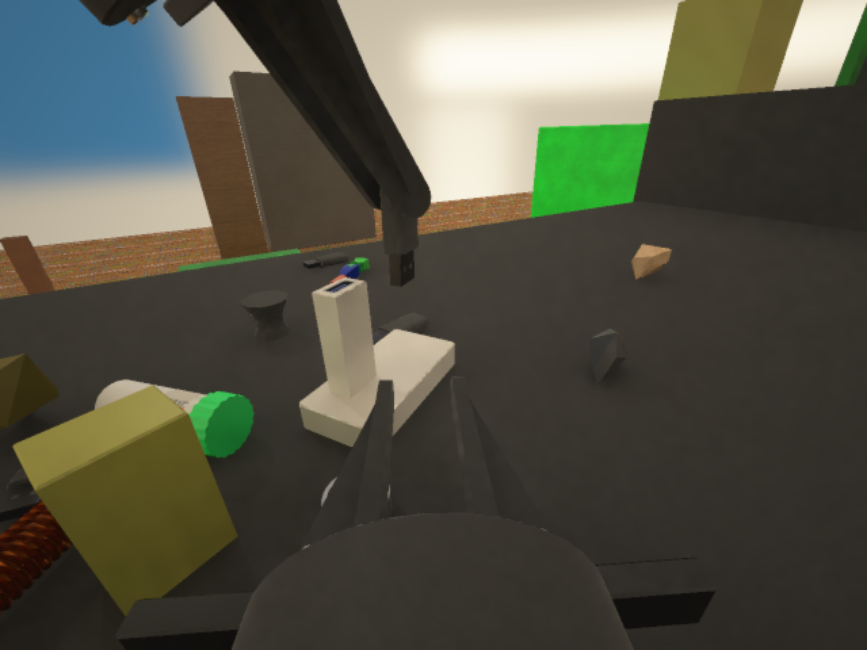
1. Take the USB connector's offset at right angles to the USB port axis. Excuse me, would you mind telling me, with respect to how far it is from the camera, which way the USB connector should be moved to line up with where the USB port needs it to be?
Farther from the camera
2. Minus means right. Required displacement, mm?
24.0 mm
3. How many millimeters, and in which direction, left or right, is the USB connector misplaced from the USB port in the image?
24.0 mm, right
